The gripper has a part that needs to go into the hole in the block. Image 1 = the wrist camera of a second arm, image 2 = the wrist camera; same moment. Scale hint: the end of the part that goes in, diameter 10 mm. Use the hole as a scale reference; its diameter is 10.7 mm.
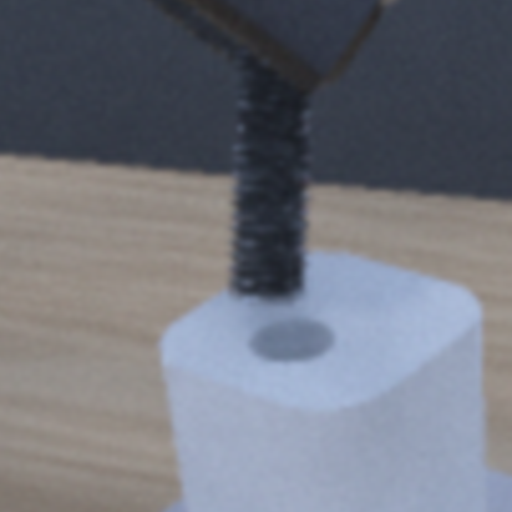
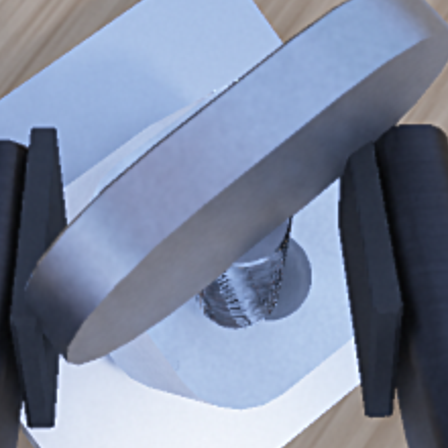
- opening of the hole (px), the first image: x=292, y=340
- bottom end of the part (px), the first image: x=267, y=296
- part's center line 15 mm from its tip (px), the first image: x=271, y=173
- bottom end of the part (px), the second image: x=236, y=288
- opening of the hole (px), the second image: x=269, y=275
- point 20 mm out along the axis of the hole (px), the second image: x=324, y=273
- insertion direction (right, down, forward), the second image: [-0.24, 0.09, 0.97]
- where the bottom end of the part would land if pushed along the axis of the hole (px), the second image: x=227, y=289
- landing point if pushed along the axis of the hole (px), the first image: x=270, y=323

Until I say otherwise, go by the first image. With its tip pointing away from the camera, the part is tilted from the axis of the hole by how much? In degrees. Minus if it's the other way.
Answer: -17

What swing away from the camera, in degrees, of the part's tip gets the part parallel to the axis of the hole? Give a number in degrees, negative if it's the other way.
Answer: +17

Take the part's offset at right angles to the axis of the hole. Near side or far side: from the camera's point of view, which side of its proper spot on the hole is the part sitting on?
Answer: Far side

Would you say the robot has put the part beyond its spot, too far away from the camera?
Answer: Yes

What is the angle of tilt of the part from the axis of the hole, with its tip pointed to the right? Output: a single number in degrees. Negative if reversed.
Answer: -8
